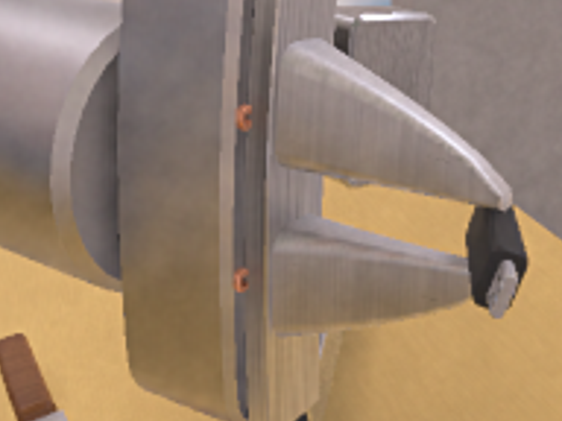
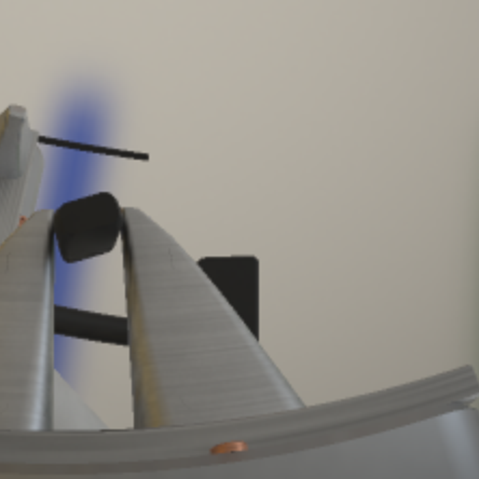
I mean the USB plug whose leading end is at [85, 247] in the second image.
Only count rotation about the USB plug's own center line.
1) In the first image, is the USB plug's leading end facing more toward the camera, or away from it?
toward

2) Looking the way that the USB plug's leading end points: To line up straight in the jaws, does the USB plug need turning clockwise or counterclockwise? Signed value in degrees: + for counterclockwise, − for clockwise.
-16

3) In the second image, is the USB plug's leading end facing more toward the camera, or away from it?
away
